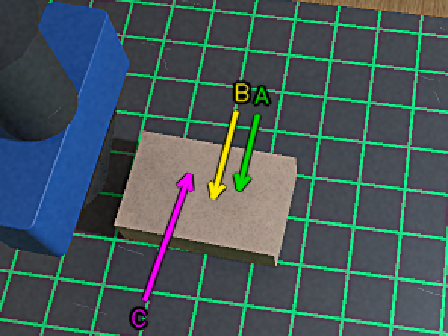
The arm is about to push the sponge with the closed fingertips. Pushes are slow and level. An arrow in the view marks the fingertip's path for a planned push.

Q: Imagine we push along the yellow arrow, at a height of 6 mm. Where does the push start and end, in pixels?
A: From [235, 112] to [213, 196]

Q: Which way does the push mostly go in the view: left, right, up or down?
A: down

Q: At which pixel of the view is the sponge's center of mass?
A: [209, 199]

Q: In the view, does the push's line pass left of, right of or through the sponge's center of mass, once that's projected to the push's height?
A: Through it

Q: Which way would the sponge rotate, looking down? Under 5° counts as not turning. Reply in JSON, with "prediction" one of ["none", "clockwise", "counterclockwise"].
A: {"prediction": "none"}
